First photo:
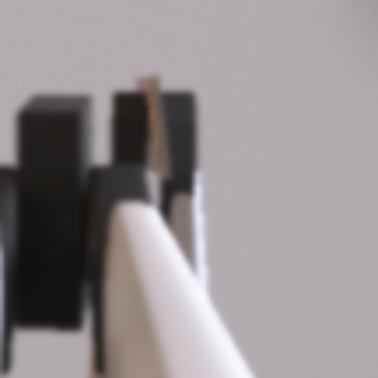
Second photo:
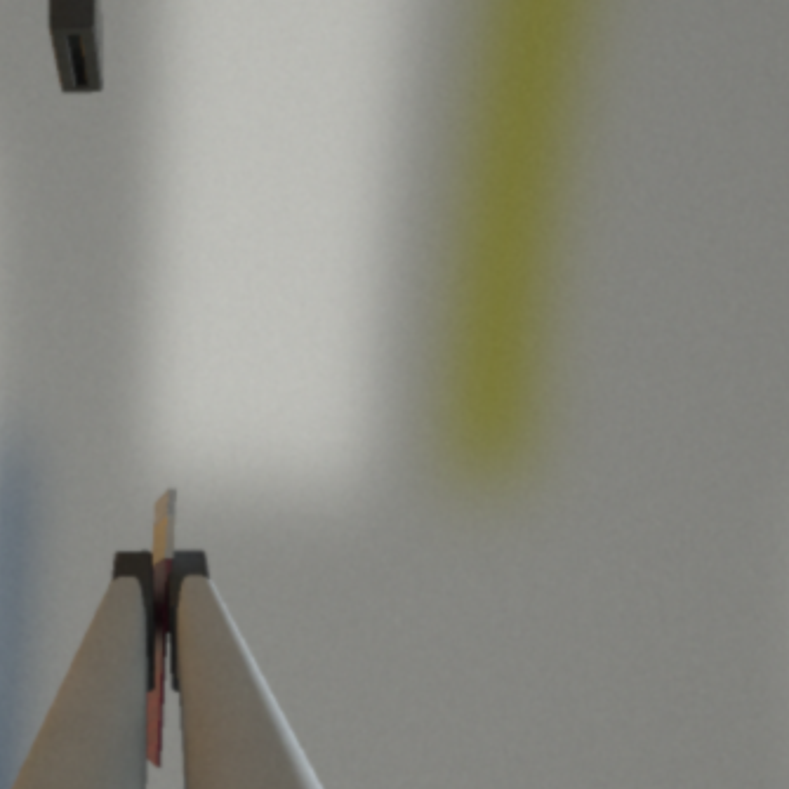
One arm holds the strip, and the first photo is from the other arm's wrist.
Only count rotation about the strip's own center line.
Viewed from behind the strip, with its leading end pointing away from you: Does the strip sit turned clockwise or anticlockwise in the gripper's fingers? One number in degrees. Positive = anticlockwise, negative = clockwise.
-7
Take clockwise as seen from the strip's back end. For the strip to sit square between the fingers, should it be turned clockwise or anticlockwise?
Anticlockwise
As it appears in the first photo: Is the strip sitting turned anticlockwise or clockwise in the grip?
Anticlockwise
